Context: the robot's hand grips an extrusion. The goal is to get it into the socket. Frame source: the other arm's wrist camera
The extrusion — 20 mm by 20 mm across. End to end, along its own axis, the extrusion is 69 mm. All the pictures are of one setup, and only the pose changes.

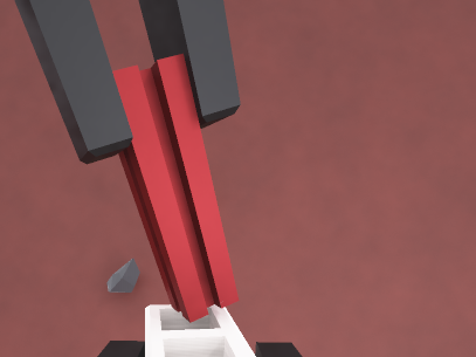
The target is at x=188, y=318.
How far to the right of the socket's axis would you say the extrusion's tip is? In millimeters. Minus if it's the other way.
5.7
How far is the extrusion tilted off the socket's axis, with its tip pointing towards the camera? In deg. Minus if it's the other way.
-4
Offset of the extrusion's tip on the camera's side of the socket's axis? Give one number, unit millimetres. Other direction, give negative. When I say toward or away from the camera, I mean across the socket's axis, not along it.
-5.4
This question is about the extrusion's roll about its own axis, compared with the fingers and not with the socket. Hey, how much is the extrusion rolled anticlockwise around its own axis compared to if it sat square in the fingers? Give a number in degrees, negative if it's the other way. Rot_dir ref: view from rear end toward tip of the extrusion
0
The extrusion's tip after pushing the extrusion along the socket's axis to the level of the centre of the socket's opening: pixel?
x=203, y=312

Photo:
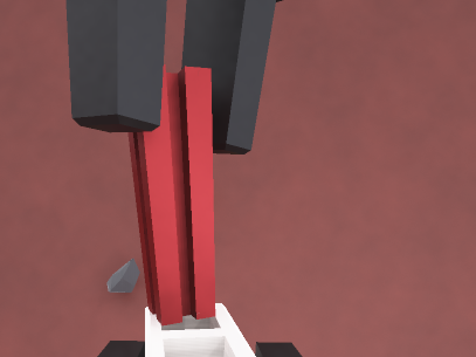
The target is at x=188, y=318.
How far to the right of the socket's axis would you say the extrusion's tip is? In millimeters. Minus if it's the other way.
-2.9
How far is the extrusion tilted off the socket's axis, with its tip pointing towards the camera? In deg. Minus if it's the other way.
2
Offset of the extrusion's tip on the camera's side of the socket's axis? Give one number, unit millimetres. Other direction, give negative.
-2.5
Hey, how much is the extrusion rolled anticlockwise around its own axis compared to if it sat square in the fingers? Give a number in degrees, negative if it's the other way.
-22
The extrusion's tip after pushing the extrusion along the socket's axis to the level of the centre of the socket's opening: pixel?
x=180, y=315

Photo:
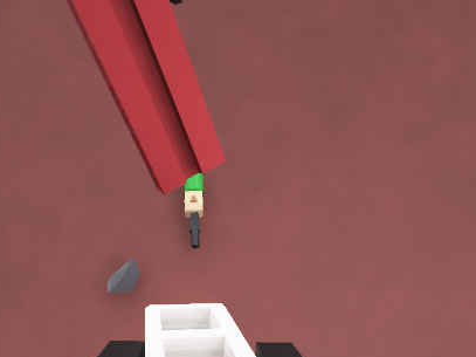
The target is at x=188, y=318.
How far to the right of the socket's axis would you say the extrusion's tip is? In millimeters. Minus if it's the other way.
-0.4
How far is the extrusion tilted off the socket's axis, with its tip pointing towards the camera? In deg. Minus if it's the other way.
-8
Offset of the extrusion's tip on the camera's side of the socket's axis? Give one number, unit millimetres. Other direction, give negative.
-4.6
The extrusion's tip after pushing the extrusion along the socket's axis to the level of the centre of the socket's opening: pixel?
x=187, y=313

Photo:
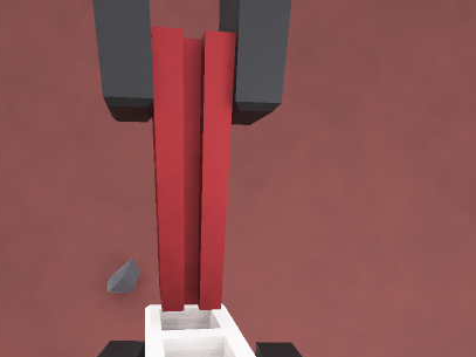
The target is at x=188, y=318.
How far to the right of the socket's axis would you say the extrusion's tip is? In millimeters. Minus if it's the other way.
0.0
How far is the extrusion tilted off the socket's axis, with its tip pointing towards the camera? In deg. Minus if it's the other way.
0
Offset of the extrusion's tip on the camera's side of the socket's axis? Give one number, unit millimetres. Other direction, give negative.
0.0
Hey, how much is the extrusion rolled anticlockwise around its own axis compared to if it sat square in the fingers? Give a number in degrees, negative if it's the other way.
0
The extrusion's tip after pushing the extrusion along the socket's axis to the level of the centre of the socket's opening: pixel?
x=188, y=318

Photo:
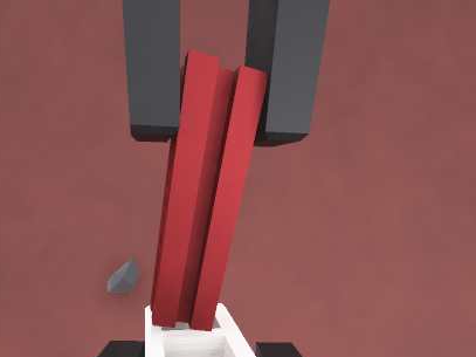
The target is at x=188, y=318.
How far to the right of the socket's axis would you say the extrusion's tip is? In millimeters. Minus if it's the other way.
-3.4
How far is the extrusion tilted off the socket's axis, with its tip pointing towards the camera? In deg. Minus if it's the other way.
1
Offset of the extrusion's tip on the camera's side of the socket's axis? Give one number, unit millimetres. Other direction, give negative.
3.7
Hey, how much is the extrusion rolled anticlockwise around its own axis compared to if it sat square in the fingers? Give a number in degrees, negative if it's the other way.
0
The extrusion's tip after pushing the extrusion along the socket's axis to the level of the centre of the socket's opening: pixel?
x=179, y=321

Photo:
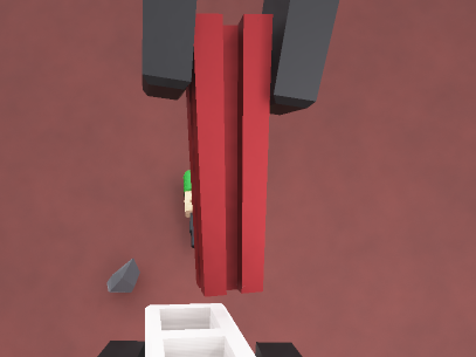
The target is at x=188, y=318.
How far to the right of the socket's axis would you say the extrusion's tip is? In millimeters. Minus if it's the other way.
13.9
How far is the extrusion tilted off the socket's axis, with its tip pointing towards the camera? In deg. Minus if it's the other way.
3
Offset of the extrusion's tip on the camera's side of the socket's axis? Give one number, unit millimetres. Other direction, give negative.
-3.1
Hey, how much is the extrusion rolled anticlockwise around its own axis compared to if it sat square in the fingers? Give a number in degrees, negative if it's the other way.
0
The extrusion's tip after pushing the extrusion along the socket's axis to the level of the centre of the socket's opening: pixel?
x=225, y=316

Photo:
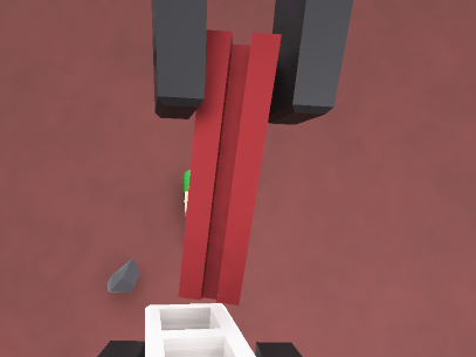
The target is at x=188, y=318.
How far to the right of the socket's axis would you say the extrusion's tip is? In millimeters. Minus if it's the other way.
8.2
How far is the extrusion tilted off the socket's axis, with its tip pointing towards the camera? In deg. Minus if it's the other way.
9
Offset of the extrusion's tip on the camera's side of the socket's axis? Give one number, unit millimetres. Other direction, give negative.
1.5
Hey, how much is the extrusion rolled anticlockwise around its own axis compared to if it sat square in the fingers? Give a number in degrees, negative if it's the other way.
-16
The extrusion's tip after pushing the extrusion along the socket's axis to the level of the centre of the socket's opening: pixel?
x=210, y=320

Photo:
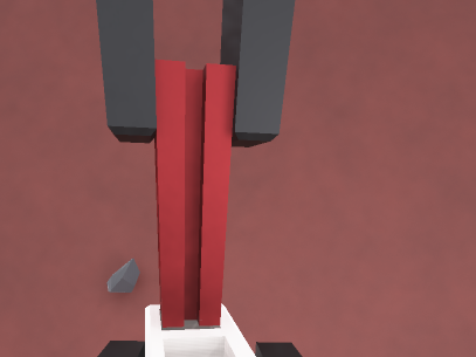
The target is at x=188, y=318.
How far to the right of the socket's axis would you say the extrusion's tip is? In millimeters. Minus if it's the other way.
0.0
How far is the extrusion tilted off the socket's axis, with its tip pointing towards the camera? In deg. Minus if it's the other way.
0
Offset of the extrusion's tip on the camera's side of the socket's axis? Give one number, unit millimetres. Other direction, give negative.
0.0
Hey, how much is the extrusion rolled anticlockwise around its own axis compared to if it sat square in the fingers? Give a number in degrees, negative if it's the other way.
0
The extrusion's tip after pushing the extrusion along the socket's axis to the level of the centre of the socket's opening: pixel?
x=188, y=318
